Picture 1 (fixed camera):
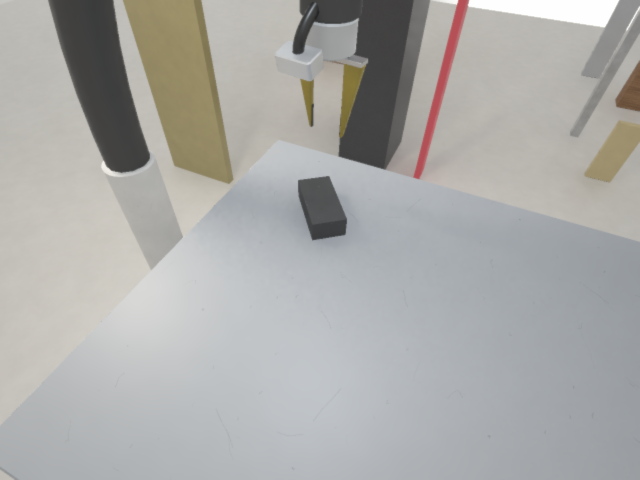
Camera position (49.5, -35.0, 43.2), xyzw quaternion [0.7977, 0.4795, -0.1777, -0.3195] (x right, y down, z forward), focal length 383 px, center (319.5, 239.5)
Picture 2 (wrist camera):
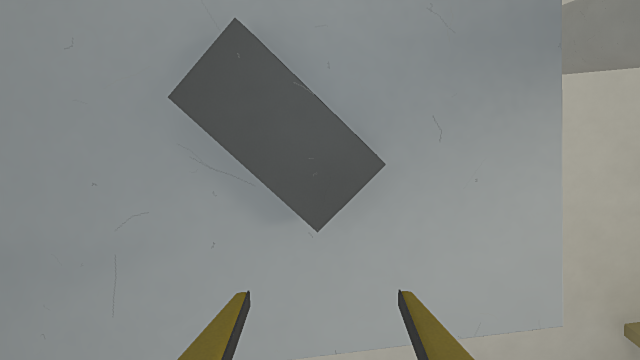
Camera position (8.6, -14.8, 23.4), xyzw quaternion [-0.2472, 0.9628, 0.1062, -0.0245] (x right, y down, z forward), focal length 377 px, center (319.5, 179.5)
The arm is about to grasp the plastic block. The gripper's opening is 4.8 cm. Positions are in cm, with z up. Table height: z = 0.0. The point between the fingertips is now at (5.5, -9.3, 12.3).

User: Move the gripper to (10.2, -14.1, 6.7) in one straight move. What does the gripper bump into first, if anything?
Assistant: Nothing
